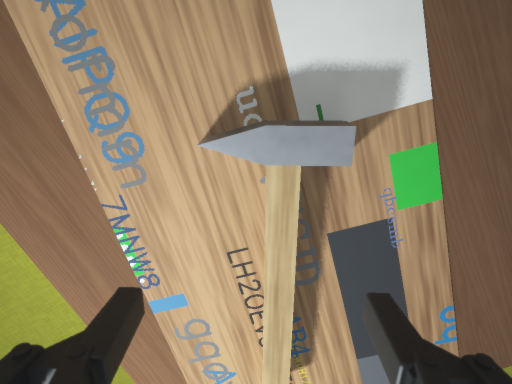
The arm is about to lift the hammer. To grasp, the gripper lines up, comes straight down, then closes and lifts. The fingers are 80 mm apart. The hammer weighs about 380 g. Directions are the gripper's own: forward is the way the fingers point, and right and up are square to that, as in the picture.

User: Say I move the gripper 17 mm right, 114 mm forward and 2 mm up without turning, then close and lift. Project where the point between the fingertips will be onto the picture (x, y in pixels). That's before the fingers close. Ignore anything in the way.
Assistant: [281, 193]

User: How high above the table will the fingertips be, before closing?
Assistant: 4 mm

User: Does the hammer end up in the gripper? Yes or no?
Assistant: Yes

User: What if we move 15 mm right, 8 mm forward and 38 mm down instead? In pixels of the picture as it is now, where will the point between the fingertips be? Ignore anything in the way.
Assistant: [288, 364]

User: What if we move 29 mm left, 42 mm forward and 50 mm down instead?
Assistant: [199, 326]
